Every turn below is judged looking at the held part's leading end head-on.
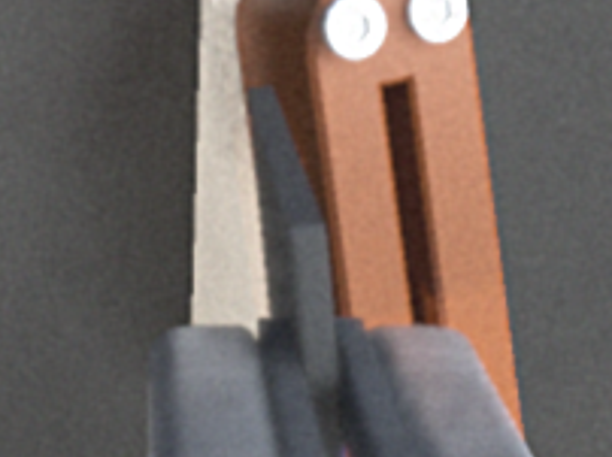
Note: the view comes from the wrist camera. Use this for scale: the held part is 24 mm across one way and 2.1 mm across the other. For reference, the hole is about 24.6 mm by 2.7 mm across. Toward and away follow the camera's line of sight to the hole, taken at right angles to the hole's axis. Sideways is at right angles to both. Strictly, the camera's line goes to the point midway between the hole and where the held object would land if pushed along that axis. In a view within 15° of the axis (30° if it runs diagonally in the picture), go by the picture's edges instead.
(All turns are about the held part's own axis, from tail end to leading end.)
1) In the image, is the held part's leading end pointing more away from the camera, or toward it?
Away
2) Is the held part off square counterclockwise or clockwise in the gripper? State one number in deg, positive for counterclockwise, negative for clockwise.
-7
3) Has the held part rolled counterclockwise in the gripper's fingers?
No
